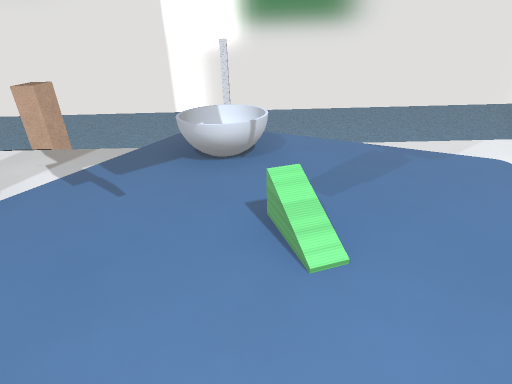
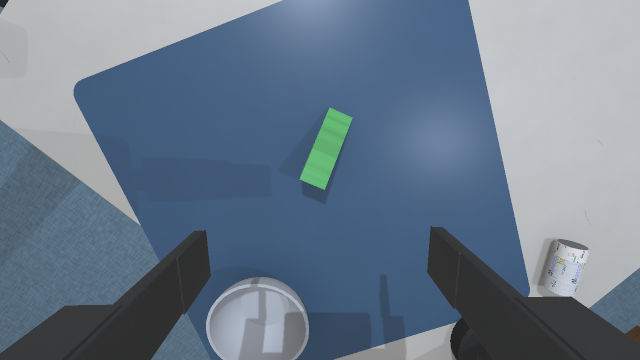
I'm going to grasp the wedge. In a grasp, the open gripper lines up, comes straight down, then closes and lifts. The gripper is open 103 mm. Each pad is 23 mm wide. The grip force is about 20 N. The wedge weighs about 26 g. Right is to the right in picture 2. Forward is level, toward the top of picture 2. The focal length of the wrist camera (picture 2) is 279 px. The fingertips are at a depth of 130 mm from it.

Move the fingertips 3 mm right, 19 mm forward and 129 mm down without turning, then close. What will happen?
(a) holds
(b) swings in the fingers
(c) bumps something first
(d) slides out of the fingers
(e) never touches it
a

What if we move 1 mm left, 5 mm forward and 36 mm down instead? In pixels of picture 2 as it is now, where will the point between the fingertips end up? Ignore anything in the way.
(316, 215)

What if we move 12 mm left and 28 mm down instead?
(297, 228)

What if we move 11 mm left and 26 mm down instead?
(299, 229)

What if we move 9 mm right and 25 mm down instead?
(334, 230)
